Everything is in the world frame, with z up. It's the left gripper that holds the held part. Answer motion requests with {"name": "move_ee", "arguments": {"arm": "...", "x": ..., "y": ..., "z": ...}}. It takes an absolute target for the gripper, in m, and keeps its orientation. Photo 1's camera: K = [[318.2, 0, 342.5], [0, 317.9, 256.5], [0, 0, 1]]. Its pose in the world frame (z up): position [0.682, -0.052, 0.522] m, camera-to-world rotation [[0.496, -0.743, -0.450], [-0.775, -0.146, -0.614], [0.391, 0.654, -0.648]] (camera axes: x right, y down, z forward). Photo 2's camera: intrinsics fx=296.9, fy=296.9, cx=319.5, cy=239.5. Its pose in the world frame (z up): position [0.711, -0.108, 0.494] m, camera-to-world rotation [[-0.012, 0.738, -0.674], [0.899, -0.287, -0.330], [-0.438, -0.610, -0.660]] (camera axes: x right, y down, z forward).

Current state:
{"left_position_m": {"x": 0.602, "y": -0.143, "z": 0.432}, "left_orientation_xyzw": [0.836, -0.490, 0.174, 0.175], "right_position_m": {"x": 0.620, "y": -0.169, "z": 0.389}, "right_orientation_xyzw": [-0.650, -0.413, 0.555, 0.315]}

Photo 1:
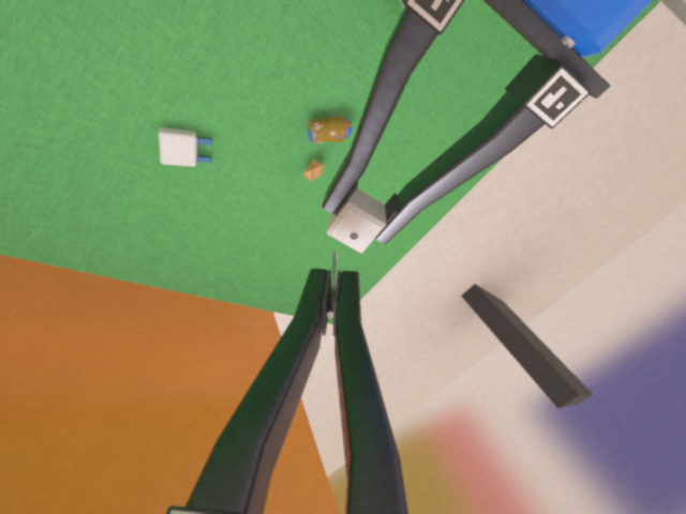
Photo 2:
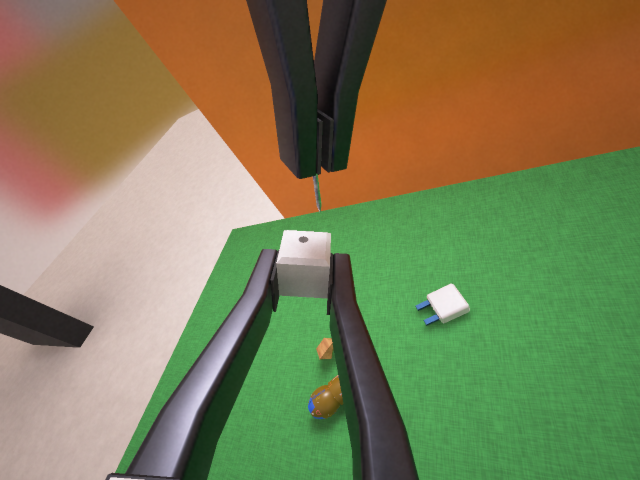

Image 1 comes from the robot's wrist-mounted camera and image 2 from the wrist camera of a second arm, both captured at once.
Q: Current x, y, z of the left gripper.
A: {"x": 0.602, "y": -0.143, "z": 0.432}
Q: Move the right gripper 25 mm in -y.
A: {"name": "move_ee", "arguments": {"arm": "right", "x": 0.620, "y": -0.194, "z": 0.389}}
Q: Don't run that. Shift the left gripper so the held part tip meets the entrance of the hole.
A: {"name": "move_ee", "arguments": {"arm": "left", "x": 0.609, "y": -0.155, "z": 0.425}}
